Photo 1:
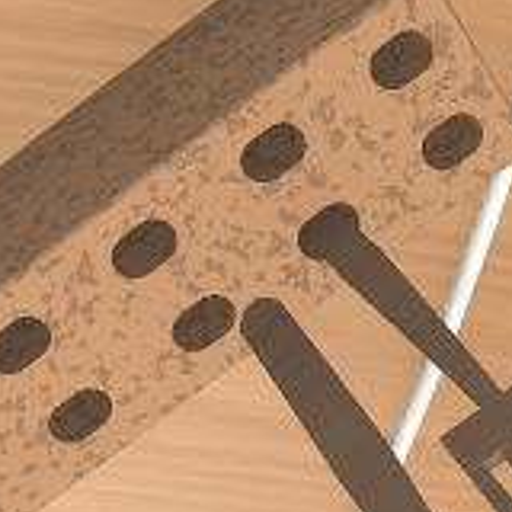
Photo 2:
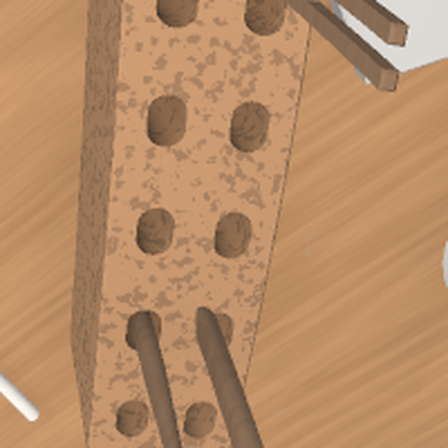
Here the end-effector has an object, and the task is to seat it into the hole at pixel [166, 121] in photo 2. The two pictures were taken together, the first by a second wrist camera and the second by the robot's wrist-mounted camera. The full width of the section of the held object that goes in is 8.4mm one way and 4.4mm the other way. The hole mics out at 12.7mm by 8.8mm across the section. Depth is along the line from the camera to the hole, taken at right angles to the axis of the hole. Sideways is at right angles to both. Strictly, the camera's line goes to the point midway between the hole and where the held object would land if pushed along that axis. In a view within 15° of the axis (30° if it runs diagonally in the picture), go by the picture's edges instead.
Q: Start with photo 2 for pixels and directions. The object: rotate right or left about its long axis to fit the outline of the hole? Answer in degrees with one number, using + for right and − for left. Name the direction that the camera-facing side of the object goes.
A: 7

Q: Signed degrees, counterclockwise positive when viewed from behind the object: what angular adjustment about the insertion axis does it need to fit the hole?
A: -7

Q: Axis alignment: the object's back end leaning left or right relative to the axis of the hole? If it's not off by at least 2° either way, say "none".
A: none

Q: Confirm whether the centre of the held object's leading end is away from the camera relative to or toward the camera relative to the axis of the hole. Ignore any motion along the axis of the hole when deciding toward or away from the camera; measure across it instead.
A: away

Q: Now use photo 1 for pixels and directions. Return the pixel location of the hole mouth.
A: (80, 416)

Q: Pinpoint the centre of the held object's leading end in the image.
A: (255, 309)

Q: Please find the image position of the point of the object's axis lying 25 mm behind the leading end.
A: (300, 372)

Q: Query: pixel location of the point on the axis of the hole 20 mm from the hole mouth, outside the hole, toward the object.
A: (100, 467)

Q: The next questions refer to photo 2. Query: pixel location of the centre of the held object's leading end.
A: (201, 315)

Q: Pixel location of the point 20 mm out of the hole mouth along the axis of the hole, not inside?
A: (184, 156)

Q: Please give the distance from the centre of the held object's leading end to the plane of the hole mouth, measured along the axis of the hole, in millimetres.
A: 22.5 mm

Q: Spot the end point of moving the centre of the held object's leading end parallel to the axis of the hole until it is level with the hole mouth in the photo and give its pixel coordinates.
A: (183, 265)

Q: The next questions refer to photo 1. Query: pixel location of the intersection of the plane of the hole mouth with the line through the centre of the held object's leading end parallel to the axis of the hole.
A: (219, 262)
